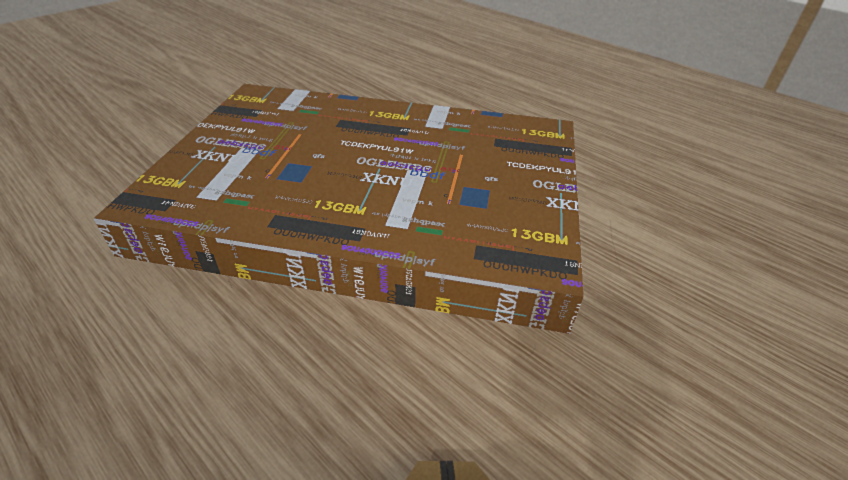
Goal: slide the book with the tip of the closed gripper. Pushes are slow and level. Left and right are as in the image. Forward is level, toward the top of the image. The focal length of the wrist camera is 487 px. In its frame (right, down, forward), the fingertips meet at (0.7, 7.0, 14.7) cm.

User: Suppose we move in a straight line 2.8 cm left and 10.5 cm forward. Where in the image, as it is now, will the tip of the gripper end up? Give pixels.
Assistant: (378, 239)

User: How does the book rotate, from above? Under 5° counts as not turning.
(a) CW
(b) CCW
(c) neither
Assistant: c
